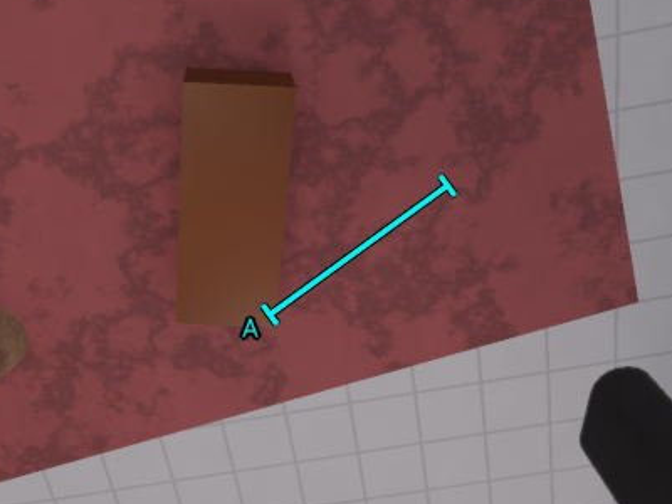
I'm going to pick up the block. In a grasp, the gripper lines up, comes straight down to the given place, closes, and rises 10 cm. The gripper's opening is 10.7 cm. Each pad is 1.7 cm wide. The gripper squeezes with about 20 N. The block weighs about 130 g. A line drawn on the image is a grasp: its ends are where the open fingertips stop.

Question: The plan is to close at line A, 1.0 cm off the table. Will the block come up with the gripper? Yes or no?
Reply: No
